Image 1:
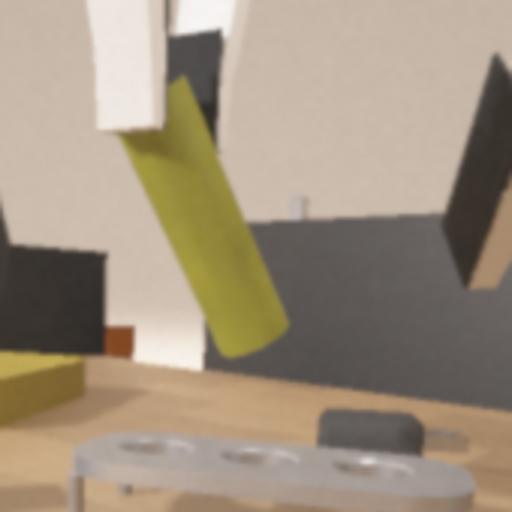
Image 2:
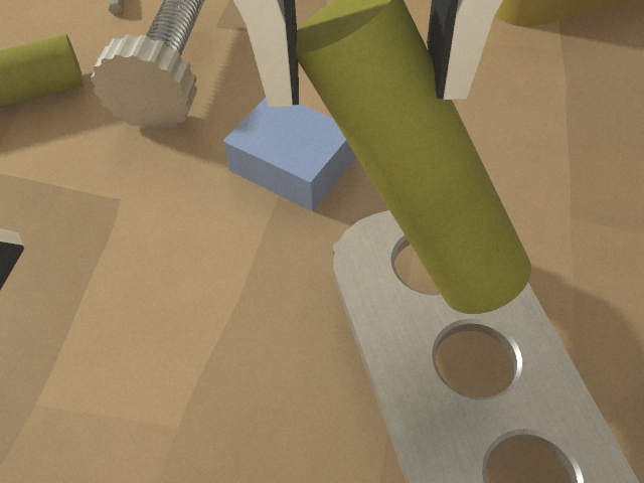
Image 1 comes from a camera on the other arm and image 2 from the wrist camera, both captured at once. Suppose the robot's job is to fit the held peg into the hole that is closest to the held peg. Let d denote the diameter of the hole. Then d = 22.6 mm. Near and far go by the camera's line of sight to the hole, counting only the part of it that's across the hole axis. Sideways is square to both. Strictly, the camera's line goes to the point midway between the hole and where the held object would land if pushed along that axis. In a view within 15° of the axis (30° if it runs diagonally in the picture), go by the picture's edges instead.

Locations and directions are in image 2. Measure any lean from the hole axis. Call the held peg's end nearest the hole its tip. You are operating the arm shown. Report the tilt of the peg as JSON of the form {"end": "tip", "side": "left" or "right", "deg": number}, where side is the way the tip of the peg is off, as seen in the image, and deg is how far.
{"end": "tip", "side": "right", "deg": 32}
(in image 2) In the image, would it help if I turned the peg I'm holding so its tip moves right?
No
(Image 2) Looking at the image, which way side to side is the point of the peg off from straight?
Right
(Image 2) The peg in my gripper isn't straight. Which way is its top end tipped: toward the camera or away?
Away from the camera.
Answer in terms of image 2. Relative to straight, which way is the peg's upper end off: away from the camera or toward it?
Its upper end is off away from the camera.
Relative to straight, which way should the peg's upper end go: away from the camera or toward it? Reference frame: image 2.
Its upper end should go toward the camera.
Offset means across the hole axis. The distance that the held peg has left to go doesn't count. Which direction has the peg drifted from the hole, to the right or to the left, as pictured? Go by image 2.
It has drifted to the left.
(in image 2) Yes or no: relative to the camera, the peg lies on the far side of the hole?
Yes
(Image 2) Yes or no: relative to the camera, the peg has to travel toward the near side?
Yes
